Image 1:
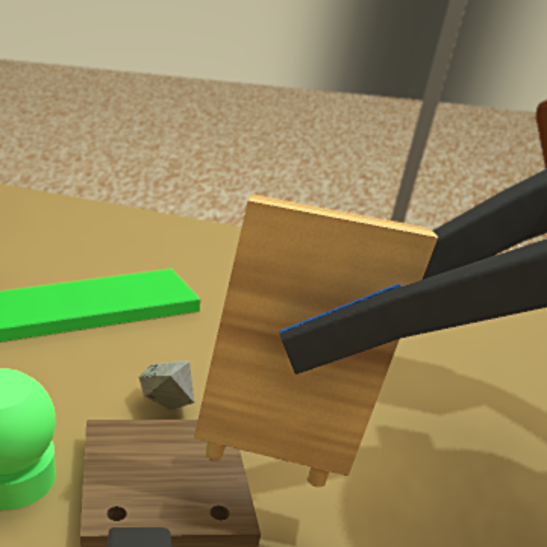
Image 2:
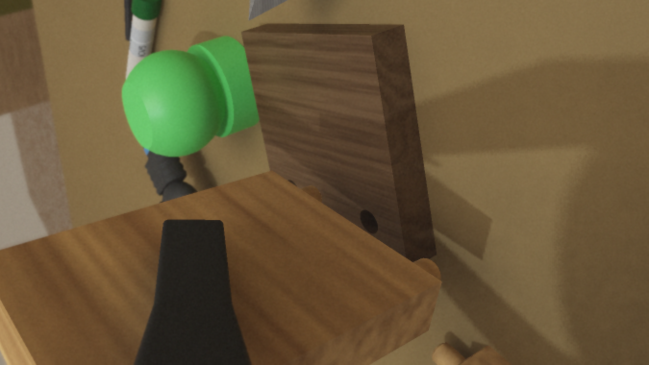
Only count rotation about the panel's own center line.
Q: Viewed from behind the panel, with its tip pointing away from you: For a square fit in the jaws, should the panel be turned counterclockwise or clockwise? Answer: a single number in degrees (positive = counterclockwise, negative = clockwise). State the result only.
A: 7
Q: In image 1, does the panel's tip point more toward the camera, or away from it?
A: away
